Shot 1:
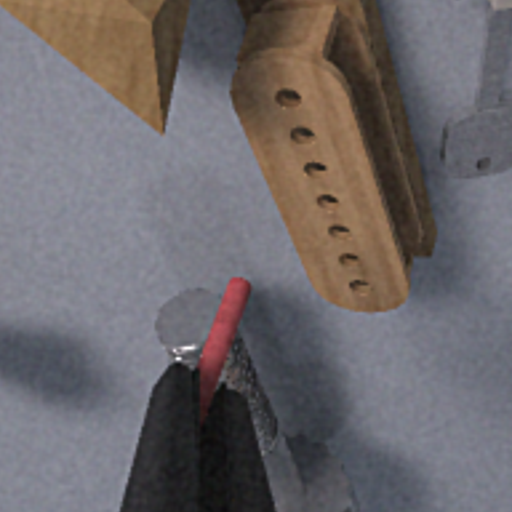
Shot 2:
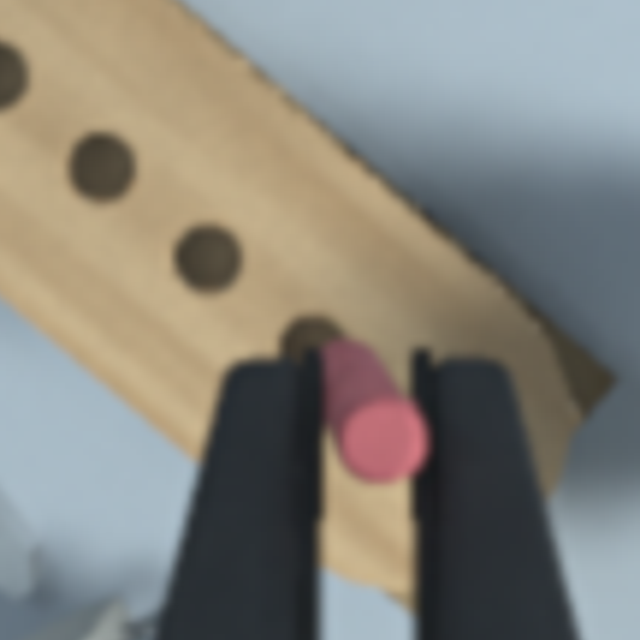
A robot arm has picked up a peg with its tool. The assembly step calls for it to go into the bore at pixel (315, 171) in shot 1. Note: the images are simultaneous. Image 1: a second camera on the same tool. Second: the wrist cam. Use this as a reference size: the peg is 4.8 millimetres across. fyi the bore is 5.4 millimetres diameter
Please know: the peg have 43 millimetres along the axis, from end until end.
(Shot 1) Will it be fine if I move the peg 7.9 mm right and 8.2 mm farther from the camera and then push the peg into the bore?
No. Tilt the peg's rear end 2° right, pivoting on its tip. Then make that move, and push it straight in.
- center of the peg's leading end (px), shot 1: [241, 282]
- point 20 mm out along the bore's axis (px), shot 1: [294, 242]
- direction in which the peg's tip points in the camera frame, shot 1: [0.31, -0.84, 0.44]
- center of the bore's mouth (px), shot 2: [206, 258]
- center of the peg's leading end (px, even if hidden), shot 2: [347, 374]
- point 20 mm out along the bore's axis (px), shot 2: [197, 279]
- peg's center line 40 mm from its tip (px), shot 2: [377, 436]
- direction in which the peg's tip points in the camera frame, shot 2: [-0.05, -0.08, 1.00]
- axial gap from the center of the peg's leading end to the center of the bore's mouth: 39.0 mm
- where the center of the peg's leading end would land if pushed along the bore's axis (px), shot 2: [341, 319]
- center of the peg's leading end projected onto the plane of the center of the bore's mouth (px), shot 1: [288, 136]
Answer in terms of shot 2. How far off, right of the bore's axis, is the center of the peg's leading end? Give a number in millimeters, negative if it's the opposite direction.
10.4
